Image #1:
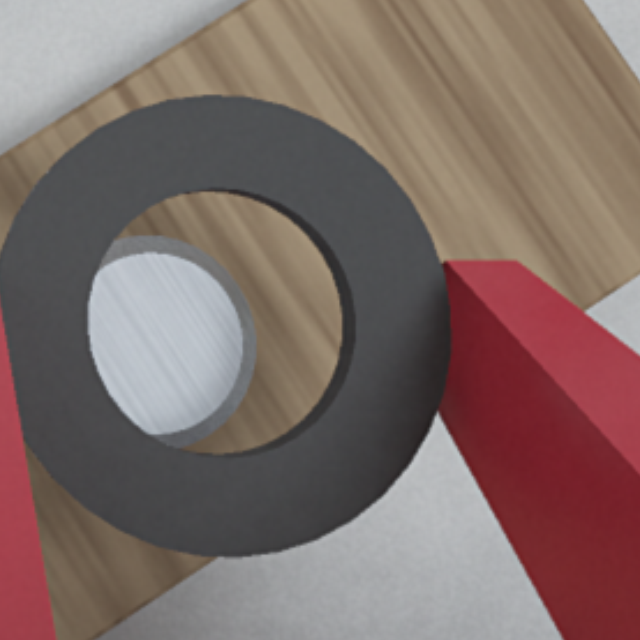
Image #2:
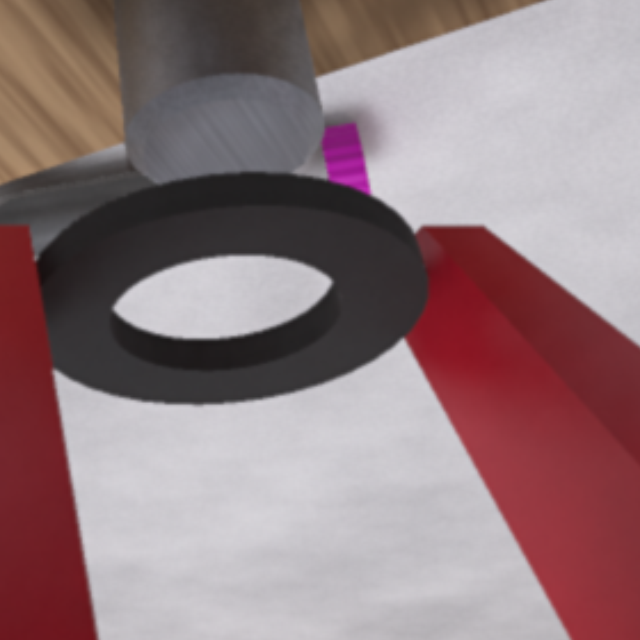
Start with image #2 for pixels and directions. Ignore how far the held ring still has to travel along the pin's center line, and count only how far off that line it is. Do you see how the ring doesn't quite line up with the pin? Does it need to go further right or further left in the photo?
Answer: It needs to go further right.
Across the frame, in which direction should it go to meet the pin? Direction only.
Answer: right
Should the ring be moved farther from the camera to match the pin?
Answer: No
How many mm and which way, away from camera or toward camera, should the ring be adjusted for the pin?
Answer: 1.7 mm toward the camera.
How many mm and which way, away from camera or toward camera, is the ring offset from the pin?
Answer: 1.7 mm away from the camera.
